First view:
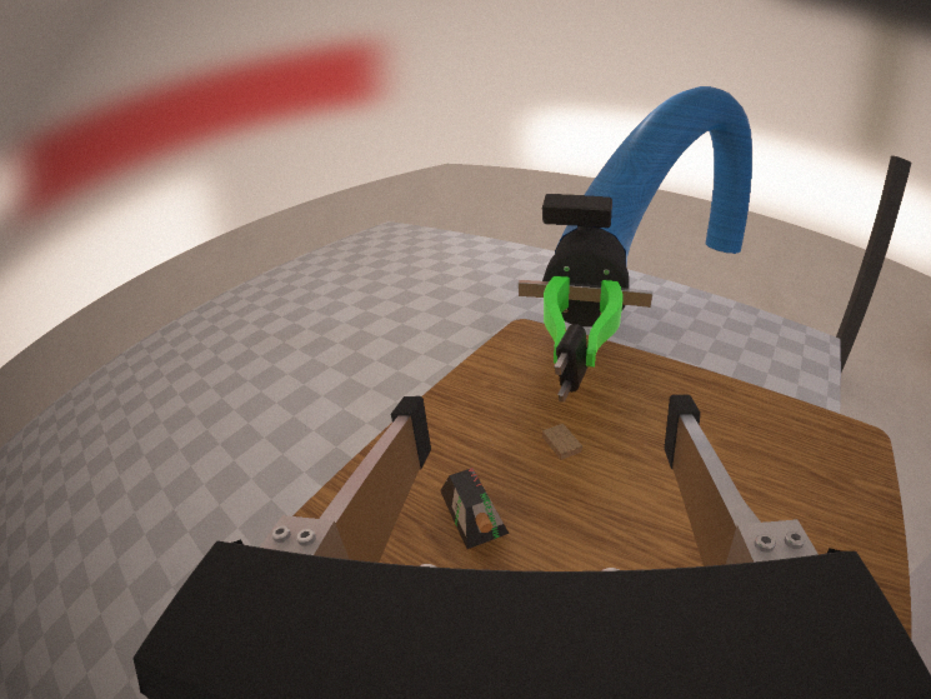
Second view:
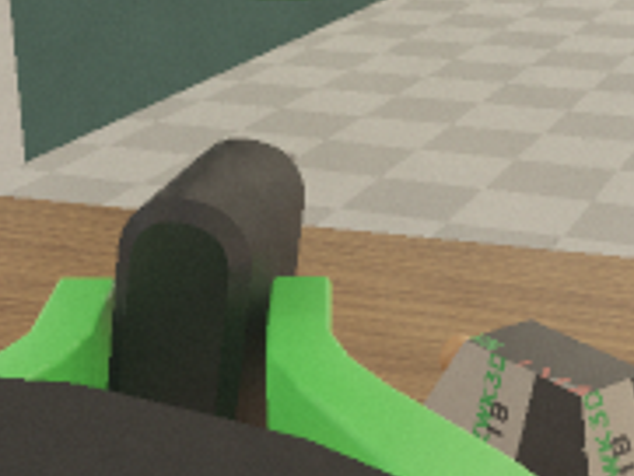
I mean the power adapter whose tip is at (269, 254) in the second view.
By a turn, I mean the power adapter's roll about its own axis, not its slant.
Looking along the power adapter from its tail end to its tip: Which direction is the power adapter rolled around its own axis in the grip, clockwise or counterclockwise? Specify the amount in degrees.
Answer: 7 degrees clockwise

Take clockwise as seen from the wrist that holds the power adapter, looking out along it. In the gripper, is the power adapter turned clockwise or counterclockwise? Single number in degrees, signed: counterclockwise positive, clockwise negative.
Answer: -7

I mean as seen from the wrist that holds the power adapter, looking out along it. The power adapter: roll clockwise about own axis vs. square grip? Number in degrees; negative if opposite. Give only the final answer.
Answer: 7

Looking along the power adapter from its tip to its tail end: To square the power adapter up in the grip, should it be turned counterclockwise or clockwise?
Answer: Clockwise
